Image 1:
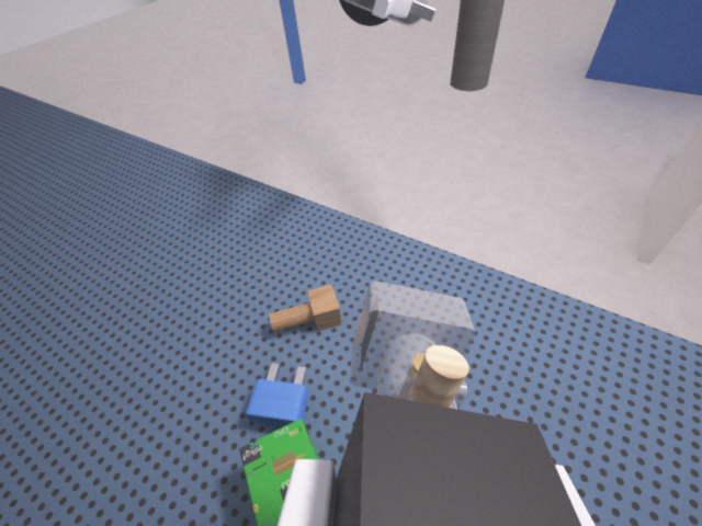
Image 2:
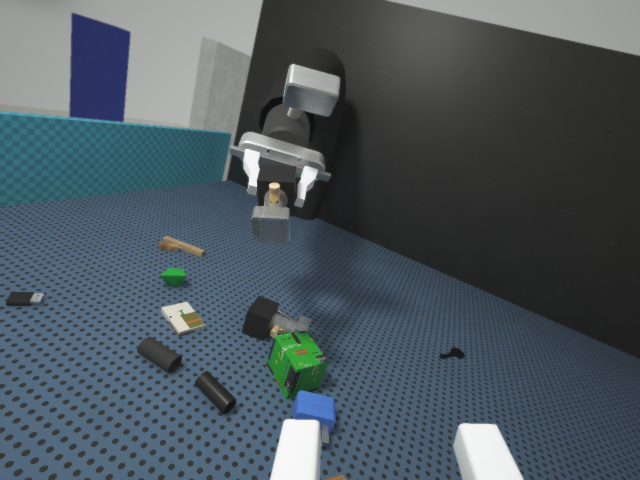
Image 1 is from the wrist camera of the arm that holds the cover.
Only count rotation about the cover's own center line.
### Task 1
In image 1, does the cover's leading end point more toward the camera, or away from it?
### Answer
away

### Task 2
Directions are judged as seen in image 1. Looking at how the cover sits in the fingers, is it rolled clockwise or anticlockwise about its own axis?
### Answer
clockwise

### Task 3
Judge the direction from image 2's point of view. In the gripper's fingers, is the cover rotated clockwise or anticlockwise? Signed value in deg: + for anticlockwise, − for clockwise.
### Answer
14

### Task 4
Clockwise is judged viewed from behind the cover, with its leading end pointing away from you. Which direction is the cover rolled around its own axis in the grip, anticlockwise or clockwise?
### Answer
clockwise
